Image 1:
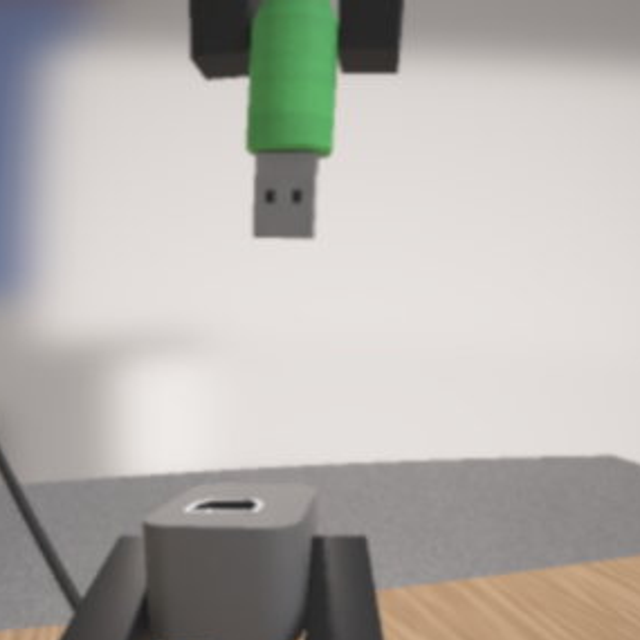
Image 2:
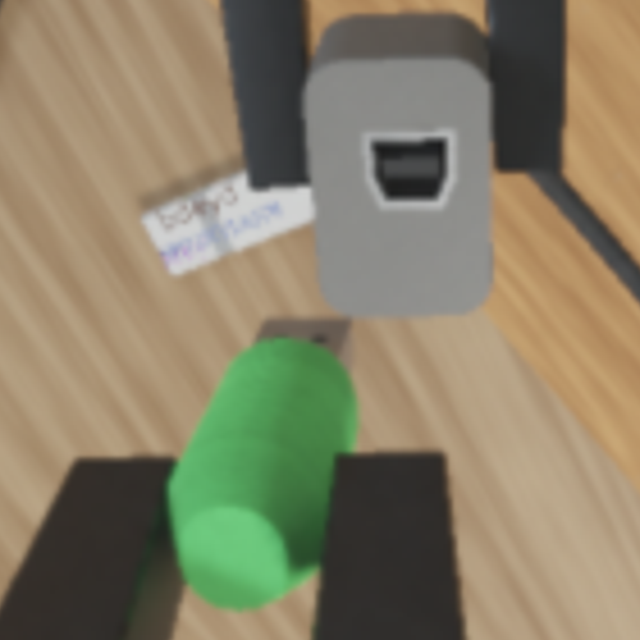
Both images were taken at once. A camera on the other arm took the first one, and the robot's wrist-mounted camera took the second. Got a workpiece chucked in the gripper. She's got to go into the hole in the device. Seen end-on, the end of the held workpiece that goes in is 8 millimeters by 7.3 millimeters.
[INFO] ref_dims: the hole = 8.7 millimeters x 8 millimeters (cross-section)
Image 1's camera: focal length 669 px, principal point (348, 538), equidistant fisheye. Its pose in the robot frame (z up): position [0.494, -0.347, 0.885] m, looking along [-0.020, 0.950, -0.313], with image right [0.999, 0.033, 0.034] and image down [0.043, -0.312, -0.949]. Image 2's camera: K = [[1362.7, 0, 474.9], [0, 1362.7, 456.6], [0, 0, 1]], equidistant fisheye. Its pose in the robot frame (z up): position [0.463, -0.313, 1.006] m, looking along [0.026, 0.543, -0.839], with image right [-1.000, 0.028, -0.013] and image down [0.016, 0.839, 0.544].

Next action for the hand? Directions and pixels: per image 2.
Tilt the workpiece's back end 4° right and 11° to the far side, pivoting on its leading end. Move the workpiece 7.8 mm right and 1.9 mm to the near side. Then slide it straight in.
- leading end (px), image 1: (285, 238)
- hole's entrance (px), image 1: (226, 505)
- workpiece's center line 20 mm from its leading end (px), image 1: (292, 99)
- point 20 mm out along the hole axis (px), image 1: (225, 363)
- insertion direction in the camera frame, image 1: [-0.02, 0.97, 0.24]
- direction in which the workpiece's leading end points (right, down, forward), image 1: [-0.05, 0.91, 0.42]
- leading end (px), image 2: (311, 354)
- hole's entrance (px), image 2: (410, 170)
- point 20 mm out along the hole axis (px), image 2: (404, 254)
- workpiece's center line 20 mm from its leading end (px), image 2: (274, 450)
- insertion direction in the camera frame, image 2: [-0.01, -0.61, 0.79]
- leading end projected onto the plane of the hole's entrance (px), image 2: (341, 176)
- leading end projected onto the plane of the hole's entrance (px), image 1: (283, 505)
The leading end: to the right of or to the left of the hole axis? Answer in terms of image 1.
right
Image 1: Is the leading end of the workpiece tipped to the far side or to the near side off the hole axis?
far side
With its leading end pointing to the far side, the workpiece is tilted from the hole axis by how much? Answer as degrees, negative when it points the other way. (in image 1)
+11
